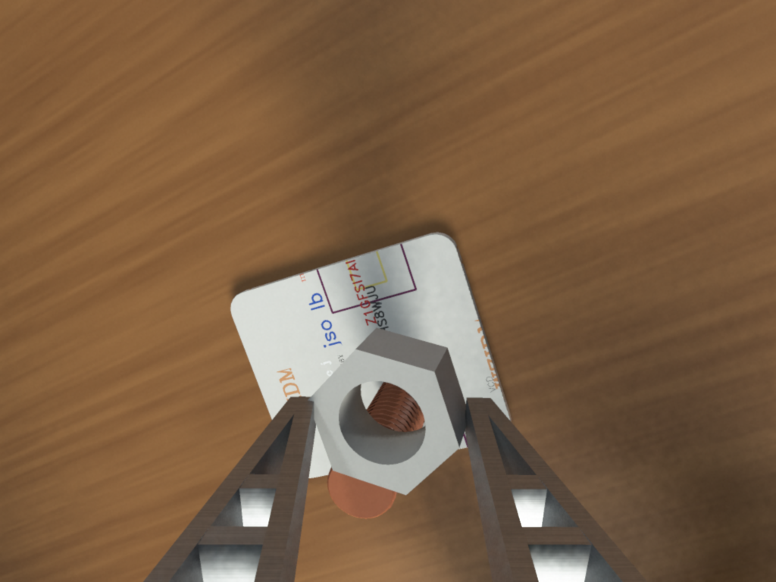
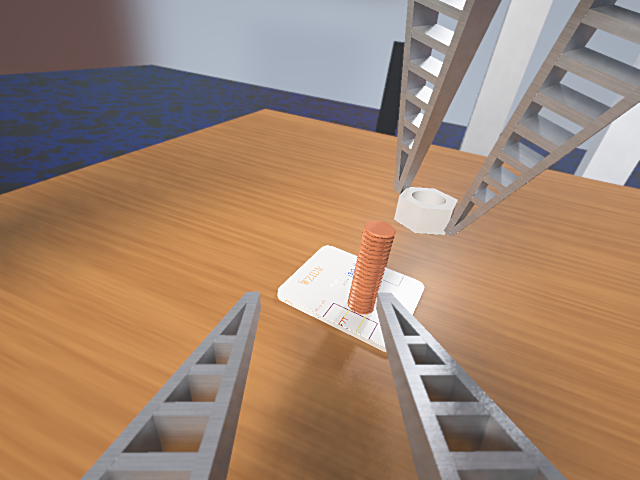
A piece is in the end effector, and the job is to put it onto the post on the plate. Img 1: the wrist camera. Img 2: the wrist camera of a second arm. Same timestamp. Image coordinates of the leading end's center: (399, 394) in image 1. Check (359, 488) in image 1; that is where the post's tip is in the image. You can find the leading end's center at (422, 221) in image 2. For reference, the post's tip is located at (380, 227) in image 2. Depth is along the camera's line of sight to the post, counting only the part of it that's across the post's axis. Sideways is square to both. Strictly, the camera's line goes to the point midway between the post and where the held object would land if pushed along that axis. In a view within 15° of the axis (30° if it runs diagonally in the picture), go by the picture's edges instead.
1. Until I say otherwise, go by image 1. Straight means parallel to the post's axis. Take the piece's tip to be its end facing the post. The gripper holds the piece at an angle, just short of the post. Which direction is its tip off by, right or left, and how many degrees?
Right, 2 degrees

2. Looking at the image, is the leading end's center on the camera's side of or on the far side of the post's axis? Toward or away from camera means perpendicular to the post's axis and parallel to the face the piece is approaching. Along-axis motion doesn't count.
camera's side

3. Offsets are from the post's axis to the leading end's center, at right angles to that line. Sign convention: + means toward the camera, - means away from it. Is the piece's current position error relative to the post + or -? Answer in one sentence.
The error is +.
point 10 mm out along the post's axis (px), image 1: (346, 515)
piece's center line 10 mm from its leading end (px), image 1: (386, 415)
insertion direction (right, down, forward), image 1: [0.23, -0.24, 0.94]
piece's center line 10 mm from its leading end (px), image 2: (427, 204)
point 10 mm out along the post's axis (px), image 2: (384, 209)
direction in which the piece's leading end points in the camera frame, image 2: [-0.09, 0.86, 0.49]
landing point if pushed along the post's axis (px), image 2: (421, 223)
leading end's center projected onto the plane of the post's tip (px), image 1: (400, 393)

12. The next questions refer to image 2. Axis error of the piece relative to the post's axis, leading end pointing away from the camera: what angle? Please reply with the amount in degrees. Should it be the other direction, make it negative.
-1

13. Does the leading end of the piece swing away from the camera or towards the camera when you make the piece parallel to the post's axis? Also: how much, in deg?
away, 1°
